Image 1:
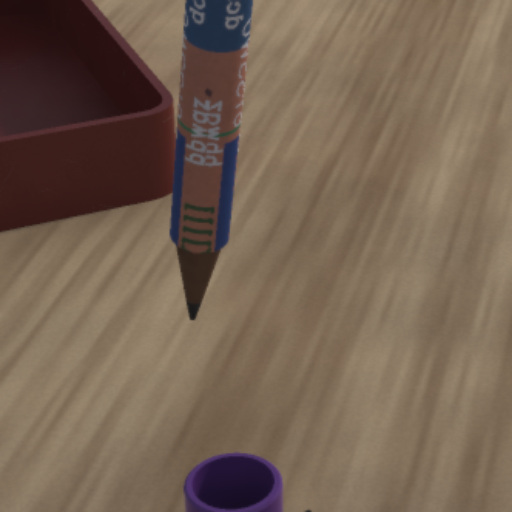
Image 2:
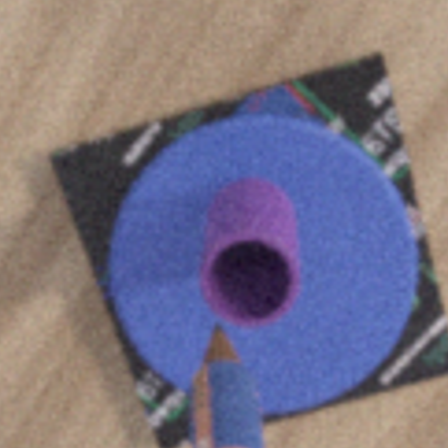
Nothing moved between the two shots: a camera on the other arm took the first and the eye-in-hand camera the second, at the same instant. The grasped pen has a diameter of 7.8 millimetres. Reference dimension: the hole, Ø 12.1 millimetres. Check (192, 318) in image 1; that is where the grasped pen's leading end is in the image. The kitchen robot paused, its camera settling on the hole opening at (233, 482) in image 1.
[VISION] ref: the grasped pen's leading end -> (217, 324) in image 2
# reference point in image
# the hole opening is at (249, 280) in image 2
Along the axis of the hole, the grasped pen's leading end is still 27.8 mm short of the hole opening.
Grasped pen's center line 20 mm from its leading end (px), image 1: (202, 203)
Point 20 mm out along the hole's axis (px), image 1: (228, 372)
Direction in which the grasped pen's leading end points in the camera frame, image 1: [-0.18, 0.77, 0.62]
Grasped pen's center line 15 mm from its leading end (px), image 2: (223, 390)
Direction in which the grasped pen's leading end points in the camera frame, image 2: [-0.09, -0.61, 0.79]
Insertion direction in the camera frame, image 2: [-0.02, -0.48, 0.88]
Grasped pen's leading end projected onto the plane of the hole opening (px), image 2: (223, 256)
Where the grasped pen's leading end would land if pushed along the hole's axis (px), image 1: (201, 473)
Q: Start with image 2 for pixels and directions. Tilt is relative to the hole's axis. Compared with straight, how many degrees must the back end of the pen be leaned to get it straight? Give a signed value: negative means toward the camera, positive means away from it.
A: -9°
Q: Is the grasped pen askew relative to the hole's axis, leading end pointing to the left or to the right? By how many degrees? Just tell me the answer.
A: 5° left
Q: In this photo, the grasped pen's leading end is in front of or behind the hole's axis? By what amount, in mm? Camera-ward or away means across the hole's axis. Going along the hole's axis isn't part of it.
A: 3 mm in front
